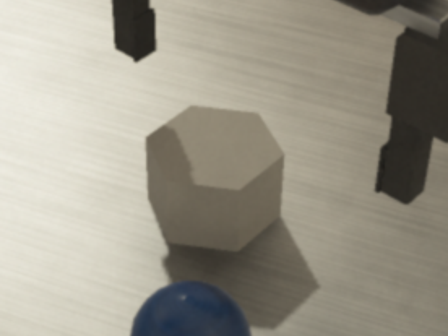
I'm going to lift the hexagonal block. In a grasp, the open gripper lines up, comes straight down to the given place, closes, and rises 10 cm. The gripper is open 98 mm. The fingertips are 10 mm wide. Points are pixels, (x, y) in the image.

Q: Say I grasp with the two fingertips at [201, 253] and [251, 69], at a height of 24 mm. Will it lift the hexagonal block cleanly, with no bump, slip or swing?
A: Yes
